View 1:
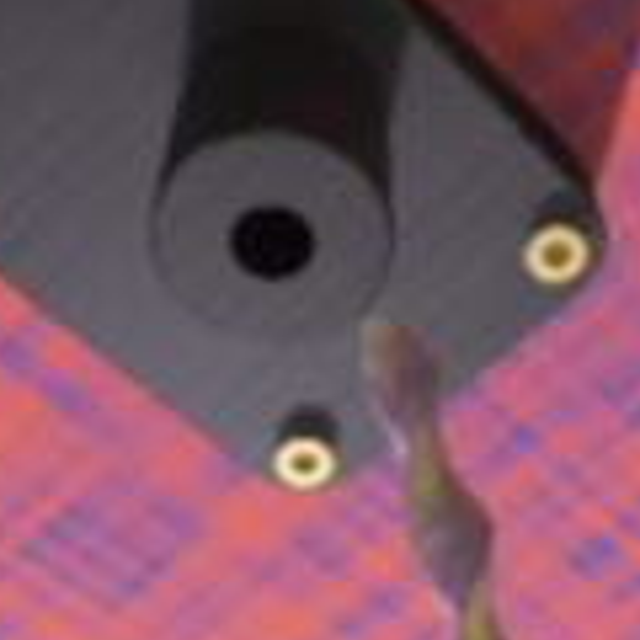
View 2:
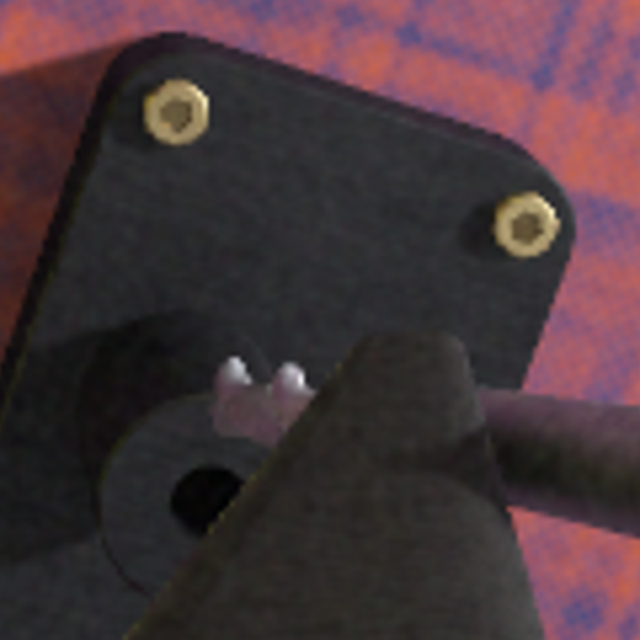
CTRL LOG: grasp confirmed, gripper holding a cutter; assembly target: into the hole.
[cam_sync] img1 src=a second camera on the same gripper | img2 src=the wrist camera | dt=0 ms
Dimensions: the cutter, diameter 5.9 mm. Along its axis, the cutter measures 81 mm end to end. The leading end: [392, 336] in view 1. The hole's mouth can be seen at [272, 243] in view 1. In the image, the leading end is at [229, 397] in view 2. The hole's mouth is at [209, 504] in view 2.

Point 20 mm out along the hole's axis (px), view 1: [258, 387]
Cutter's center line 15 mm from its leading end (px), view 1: [437, 487]
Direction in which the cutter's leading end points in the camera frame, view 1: [-0.29, -0.72, 0.64]
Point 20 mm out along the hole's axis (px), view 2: [246, 612]
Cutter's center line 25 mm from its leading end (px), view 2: [329, 415]
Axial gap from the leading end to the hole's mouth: 4.5 mm
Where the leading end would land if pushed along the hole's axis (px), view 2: [221, 378]
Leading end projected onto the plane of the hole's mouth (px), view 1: [391, 306]
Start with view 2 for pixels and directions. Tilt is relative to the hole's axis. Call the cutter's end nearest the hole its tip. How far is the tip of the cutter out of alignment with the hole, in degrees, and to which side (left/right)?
12.4 degrees, left
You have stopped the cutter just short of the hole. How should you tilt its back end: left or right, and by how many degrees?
Left, 12.4°
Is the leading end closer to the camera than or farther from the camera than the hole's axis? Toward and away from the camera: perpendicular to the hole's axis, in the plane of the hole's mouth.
Closer
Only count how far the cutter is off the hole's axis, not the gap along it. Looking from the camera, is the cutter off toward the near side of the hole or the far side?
Near side
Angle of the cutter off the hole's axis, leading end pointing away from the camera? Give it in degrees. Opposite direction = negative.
12.6
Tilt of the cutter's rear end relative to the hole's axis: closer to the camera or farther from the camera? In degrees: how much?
12.6 degrees closer
